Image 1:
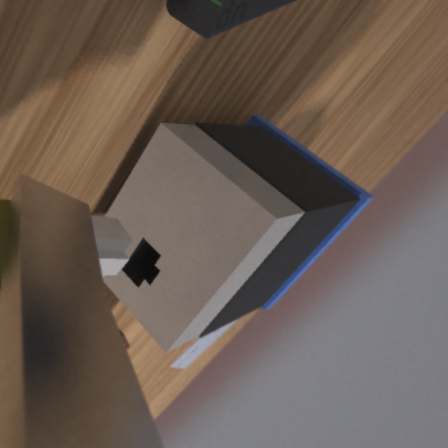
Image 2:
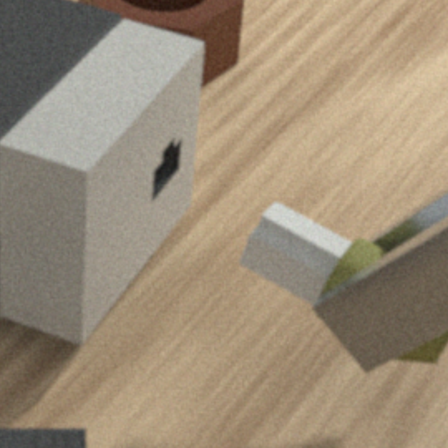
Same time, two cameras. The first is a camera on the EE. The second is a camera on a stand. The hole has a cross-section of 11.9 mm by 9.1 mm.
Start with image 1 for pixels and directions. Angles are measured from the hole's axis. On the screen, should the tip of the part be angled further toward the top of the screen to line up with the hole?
Yes

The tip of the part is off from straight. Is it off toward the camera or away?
toward

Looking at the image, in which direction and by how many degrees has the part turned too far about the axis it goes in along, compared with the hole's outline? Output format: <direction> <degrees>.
clockwise 4

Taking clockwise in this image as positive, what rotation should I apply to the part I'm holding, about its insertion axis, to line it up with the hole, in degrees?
-4°

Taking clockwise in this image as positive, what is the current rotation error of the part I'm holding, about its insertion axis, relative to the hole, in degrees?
+4°

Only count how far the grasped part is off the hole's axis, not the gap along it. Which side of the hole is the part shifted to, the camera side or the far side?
The camera side, 10.5 mm.

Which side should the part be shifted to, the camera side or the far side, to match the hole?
The far side, 10.5 mm.

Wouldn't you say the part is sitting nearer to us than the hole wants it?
Yes

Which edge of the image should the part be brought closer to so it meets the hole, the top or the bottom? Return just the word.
bottom

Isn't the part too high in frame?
Yes

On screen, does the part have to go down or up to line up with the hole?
Down
